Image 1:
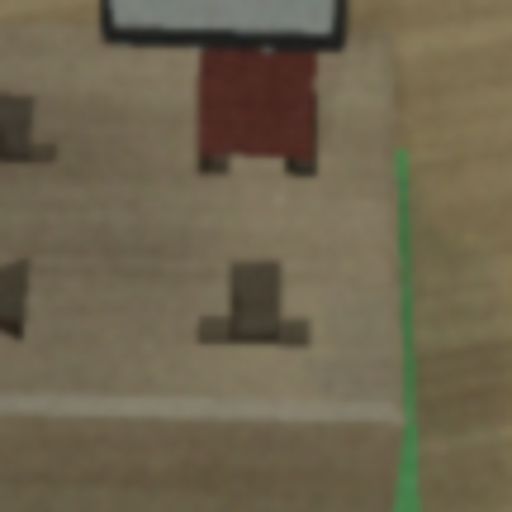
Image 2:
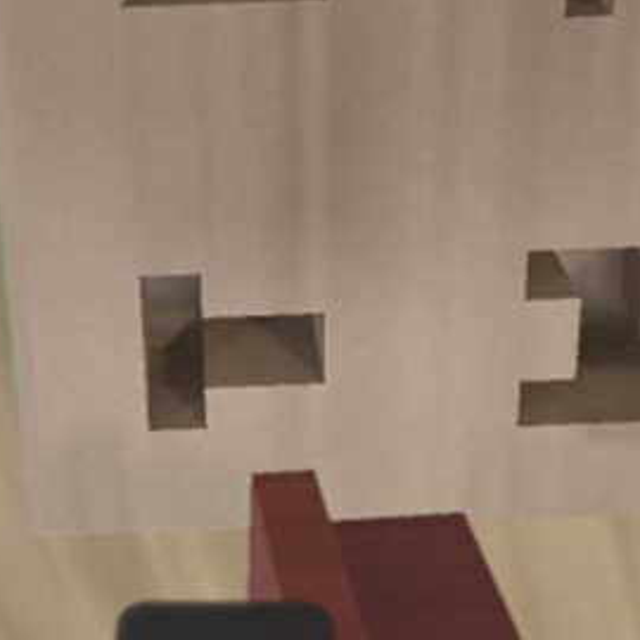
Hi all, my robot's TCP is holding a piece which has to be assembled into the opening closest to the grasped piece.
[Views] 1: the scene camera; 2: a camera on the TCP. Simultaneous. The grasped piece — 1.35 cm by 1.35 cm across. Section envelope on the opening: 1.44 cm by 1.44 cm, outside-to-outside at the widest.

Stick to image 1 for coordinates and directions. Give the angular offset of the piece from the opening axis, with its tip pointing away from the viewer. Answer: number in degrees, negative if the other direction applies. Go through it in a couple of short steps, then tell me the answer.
If it were straight, the piece would be seen about 48° from end-on
It's seen about 53° from end-on
Its rear end leans 53 - 48 = 5° away from the viewer, so its tip points toward the viewer
Answer: -5
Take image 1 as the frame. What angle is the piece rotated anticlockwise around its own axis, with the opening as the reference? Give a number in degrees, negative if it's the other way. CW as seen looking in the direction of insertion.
-3
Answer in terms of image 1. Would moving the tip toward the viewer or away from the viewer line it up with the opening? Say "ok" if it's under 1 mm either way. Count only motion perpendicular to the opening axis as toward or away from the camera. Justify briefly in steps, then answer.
Image 1: tip at (257, 121), opening at (255, 302)
Image 2: tip at (355, 555), opening at (234, 352)
Let g be the gap along the axis, d the offset away from image 1's camera, and s the offset to the right in image 1
s ≈ -0.5 mm
In image 1 it looks 21.0 mm out along the axis: 0.69 g + 0.72 d = 21.0
In image 2 it looks 6.4 mm across the axis (right is positive): 1.0 d - 0.06 s = 6.4
Solving: g = 23.8 mm, d = 6.4 mm
Answer: toward
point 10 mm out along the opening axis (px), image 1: (257, 245)
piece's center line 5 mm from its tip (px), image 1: (258, 85)
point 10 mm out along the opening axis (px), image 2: (241, 429)
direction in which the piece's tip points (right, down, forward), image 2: [-0.09, -0.35, 0.93]
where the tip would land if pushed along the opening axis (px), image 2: (315, 345)
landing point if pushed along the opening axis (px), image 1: (252, 265)
